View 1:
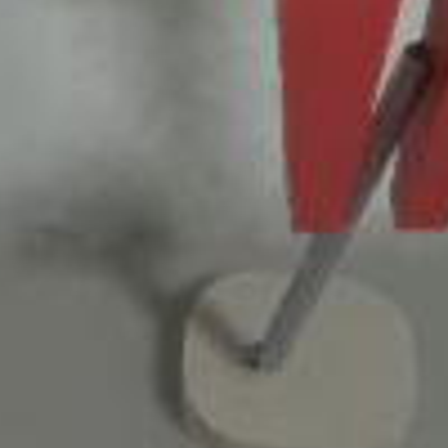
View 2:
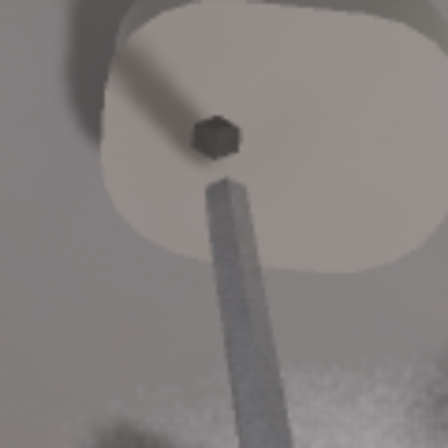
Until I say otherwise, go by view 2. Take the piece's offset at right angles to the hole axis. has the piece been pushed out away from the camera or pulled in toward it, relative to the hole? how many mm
pushed out away from the camera, 3.2 mm
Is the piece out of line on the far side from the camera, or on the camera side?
On the far side from the camera, 3.2 mm.
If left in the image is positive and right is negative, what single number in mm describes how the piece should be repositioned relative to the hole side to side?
+1.2 mm
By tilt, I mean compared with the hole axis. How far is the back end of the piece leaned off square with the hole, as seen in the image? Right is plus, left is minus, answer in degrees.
8°
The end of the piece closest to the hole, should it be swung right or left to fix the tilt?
It should be swung right.
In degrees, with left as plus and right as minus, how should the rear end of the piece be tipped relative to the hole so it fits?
+8°
